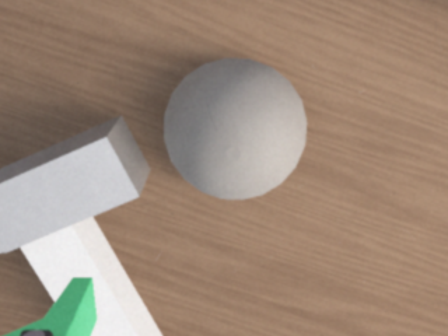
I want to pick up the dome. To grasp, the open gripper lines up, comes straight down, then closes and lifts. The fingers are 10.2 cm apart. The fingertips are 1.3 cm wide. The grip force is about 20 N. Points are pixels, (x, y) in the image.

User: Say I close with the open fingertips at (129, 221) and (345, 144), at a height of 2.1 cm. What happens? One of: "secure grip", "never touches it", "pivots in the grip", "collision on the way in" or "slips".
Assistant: slips
